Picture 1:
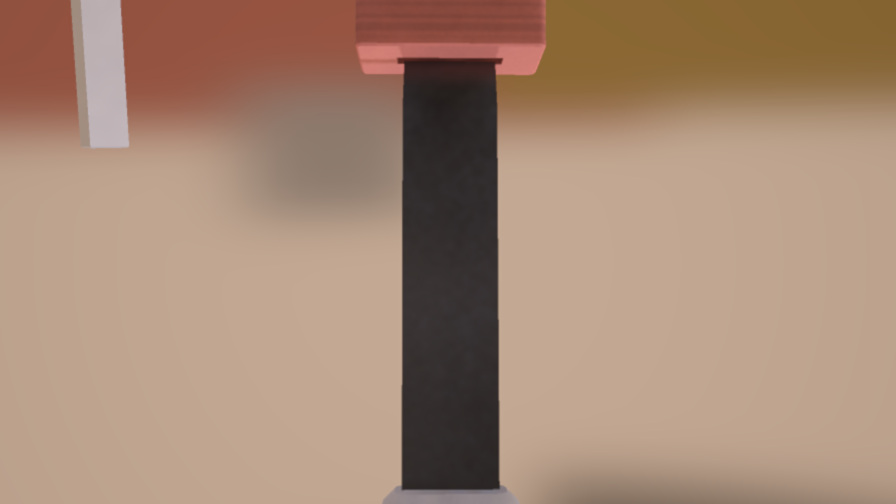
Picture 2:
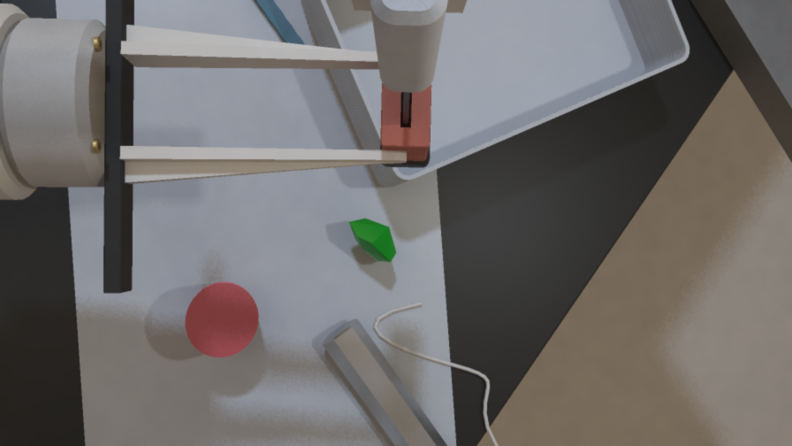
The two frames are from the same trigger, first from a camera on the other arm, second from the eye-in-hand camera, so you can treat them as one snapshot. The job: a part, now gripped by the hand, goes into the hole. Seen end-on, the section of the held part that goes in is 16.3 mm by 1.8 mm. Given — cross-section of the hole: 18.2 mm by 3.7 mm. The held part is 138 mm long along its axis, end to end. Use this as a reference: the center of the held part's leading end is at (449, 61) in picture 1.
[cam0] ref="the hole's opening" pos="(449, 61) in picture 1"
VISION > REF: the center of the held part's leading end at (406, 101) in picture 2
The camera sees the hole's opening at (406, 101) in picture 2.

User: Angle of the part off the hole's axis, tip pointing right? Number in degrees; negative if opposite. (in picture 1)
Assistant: 0
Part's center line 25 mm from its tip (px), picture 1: (450, 205)
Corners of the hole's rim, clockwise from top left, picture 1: (396, 57), (503, 58), (501, 64), (397, 64)
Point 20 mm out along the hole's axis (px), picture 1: (449, 175)
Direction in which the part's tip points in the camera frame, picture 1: [0.00, -1.00, 0.08]
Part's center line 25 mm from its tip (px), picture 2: (406, 86)
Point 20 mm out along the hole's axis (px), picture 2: (406, 89)
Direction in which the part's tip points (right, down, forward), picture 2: [0.01, 0.02, 1.00]
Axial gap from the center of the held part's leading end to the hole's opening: 0 mm
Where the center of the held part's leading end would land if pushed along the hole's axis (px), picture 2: (406, 101)
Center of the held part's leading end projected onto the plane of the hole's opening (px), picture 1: (449, 61)
